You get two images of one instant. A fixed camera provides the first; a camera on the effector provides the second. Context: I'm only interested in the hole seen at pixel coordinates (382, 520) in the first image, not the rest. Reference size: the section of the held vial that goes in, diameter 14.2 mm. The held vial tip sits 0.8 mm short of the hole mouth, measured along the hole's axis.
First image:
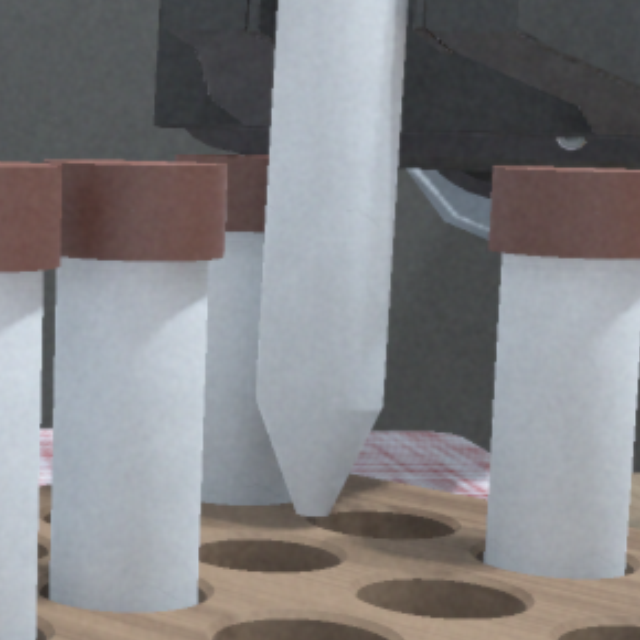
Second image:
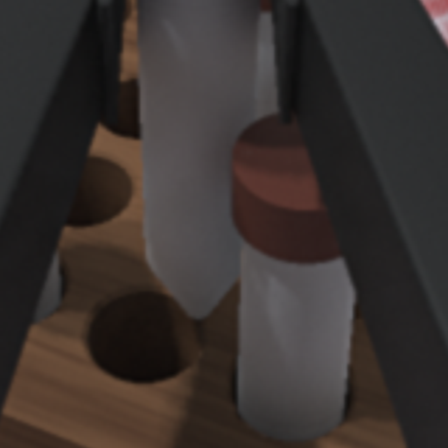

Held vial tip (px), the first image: (312, 514)
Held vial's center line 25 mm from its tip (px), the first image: (325, 292)
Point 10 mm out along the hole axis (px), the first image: (386, 433)
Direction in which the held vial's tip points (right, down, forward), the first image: [-0.05, 1.00, 0.07]
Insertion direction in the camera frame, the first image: [-0.02, 0.99, 0.14]
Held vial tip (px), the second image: (198, 308)
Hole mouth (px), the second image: (145, 332)
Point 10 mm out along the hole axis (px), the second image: (143, 282)
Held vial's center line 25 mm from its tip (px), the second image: (198, 185)
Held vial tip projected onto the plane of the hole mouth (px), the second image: (198, 311)
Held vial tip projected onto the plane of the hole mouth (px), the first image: (311, 520)
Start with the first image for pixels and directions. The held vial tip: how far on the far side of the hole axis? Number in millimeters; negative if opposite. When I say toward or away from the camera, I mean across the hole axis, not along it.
-2.2
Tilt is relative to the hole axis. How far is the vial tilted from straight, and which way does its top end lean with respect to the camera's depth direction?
4 degrees, top end away from the camera
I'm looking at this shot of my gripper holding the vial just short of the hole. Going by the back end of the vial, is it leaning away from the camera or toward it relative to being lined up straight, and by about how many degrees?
Away from the camera, 4°
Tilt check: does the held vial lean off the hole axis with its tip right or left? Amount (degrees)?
1 degree left
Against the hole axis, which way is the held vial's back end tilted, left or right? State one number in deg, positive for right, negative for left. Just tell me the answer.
1
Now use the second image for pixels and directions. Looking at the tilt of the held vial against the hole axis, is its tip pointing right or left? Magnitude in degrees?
0 degrees
